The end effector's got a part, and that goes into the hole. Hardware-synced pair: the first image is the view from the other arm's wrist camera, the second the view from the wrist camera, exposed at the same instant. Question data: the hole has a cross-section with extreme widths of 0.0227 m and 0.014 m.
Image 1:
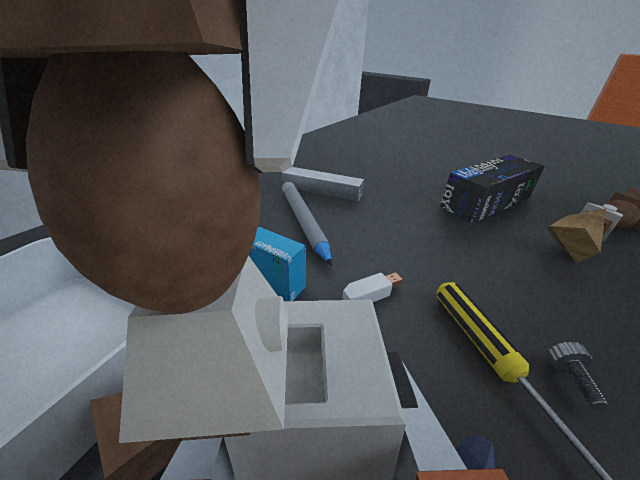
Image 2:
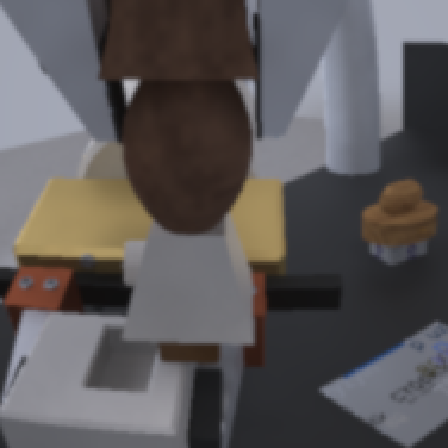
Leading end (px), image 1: x=228, y=388
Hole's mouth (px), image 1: x=295, y=358
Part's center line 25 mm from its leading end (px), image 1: x=203, y=307
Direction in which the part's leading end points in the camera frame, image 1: [0.03, 0.86, 0.51]
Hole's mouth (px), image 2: x=125, y=355
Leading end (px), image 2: x=193, y=334
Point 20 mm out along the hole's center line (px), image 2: x=114, y=284
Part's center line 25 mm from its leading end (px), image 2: x=190, y=243
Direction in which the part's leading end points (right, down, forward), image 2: [0.00, 0.96, 0.28]
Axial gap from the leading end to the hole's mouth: 0.6 mm
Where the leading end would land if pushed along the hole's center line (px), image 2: x=193, y=336
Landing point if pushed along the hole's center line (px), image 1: x=228, y=389
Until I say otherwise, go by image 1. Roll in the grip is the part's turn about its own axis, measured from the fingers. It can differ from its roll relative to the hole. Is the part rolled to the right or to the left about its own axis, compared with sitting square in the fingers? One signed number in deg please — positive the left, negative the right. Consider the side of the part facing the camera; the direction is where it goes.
0
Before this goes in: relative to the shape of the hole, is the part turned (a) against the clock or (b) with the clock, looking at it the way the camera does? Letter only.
a
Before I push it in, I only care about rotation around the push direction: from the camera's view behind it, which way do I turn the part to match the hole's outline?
Clockwise
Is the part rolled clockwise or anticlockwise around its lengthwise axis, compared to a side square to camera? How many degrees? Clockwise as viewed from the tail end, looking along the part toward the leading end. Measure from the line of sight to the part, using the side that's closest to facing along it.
25 degrees clockwise
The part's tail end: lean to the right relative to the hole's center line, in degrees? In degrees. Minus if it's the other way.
-2
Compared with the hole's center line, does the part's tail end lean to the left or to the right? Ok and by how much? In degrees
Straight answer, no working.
2 degrees left
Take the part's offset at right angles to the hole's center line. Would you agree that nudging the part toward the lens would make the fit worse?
Yes
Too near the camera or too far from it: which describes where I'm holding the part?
Too near the camera.
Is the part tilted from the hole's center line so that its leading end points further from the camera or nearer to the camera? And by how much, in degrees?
1 degree further
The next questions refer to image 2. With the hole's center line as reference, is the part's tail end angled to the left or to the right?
Right
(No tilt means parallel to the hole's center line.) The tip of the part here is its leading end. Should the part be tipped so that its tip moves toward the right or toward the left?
Its tip should move toward the right.
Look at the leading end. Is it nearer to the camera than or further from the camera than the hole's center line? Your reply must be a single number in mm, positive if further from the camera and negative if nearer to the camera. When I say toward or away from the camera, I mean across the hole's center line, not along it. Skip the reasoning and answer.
4.6
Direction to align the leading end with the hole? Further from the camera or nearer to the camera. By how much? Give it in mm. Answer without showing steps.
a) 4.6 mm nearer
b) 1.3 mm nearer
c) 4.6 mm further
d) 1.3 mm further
a
